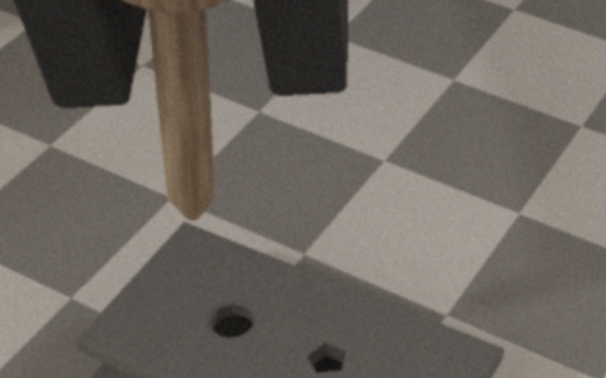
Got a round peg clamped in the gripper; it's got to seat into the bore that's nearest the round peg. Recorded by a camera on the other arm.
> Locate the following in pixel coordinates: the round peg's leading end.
[192, 214]
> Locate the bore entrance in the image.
[231, 318]
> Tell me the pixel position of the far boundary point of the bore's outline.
[228, 302]
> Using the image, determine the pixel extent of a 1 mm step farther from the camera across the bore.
5.8
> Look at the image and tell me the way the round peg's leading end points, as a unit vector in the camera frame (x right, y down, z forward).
[-0.11, 0.58, 0.80]
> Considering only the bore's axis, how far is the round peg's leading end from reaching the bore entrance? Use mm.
19.6 mm
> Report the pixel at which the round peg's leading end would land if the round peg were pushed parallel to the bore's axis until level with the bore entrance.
[214, 326]
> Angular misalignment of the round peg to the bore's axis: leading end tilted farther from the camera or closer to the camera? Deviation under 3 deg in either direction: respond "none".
none
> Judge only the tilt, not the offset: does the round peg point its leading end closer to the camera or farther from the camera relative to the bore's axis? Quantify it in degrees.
Farther, 1.3 deg
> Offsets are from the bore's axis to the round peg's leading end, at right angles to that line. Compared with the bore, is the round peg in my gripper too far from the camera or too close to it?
It's too close to the camera.
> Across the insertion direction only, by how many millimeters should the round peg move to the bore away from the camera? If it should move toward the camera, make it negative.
+0.9 mm
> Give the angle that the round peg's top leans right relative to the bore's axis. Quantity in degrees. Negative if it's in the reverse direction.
4.9
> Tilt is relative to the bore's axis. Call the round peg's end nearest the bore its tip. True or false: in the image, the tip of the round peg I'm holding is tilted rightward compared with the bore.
False
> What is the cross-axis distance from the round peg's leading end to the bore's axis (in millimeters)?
2.5 mm
